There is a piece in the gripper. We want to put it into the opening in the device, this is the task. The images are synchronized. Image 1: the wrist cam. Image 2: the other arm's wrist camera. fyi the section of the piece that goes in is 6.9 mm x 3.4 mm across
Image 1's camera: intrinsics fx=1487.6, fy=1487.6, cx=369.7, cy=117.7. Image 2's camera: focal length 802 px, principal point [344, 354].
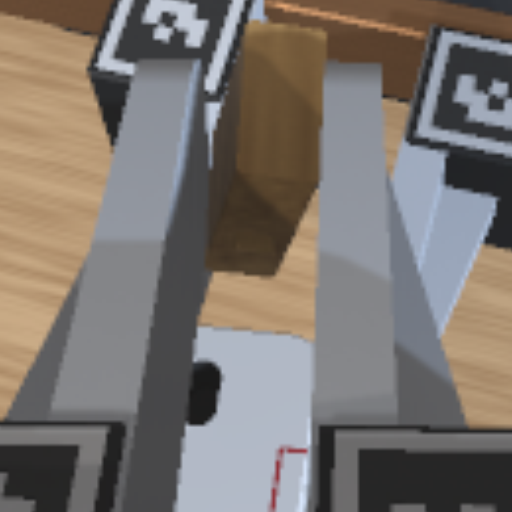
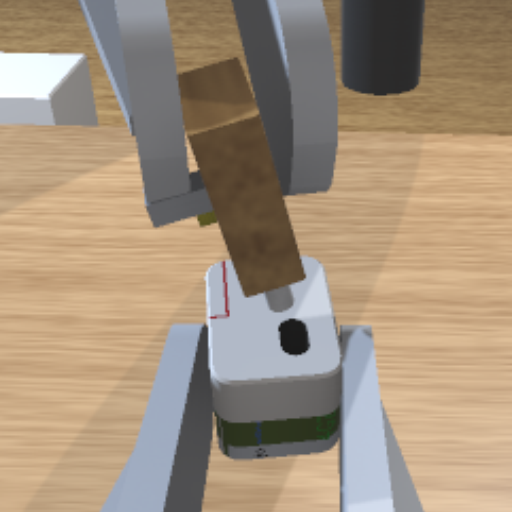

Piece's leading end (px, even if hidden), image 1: [232, 231]
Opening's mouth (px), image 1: [199, 392]
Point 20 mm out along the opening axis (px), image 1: [185, 301]
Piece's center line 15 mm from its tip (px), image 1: [258, 164]
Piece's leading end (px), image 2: [279, 296]
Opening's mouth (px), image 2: [294, 336]
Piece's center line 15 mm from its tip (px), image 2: [246, 195]
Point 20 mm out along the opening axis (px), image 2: [294, 229]
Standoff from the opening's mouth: 17.4 mm
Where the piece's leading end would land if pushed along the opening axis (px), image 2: [280, 387]
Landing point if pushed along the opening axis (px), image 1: [240, 314]

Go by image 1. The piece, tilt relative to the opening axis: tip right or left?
Left

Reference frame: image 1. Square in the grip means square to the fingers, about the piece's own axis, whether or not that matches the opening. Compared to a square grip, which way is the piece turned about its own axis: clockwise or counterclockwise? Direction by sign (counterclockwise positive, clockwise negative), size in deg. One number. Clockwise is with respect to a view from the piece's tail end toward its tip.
-1

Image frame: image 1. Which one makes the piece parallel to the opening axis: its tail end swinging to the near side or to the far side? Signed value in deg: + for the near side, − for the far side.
-8

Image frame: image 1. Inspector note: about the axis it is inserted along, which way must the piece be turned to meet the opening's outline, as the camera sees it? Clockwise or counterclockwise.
clockwise

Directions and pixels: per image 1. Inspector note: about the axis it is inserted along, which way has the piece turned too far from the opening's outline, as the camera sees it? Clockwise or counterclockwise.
counterclockwise

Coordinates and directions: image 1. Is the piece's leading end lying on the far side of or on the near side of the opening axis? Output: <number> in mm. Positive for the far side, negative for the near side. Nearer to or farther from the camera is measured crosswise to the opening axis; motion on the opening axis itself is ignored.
+8.9

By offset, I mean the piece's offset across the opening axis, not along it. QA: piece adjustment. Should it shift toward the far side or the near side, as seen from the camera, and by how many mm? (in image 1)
Near side, 8.9 mm
